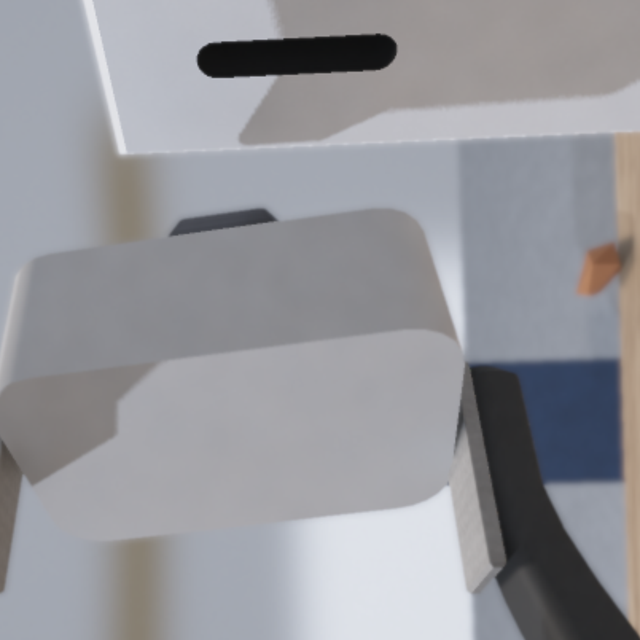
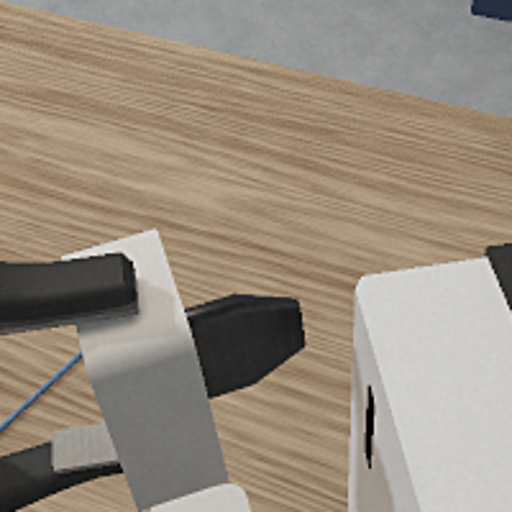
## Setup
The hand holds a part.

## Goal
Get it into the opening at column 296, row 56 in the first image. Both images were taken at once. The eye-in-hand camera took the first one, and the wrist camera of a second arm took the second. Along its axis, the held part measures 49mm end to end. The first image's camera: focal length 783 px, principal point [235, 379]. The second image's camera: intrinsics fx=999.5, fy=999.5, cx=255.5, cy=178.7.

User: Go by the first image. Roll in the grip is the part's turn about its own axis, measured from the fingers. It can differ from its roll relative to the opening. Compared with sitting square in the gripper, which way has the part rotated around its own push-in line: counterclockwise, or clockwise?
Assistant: It has rotated counterclockwise, by 8 degrees.

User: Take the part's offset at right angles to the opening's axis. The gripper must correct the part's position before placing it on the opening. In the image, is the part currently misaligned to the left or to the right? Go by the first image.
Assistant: To the left

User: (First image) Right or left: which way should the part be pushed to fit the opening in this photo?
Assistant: It should be pushed to the right.

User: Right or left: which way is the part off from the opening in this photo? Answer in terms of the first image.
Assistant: It's off to the left.

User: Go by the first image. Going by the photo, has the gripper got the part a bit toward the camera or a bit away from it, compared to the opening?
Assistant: A bit away from the camera, 23.6 mm.

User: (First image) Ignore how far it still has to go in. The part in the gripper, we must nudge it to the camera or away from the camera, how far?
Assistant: To the camera, 23.6 mm.

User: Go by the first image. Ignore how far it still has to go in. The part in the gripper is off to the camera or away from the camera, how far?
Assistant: Away from the camera, 23.6 mm.

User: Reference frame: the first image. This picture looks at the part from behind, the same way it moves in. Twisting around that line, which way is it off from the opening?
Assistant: Counterclockwise.

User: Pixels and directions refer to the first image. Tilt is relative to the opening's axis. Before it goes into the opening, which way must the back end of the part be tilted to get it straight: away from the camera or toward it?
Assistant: The back end must be tilted 8° away from the camera.

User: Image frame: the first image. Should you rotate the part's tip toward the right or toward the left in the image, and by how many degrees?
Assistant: Toward the right, 3°

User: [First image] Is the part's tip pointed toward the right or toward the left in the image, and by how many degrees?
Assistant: Toward the left, 3°

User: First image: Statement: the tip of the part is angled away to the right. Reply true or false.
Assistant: false
